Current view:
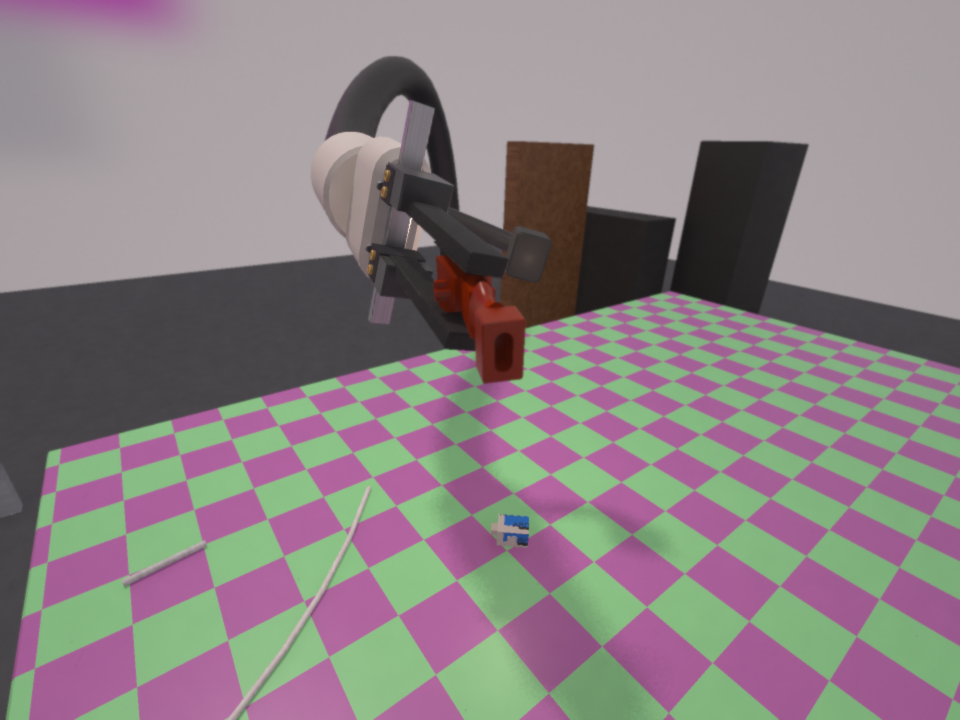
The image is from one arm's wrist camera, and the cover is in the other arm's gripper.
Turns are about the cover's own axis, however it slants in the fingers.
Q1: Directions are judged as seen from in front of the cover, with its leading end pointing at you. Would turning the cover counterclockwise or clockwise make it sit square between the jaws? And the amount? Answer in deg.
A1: Clockwise, 17 deg
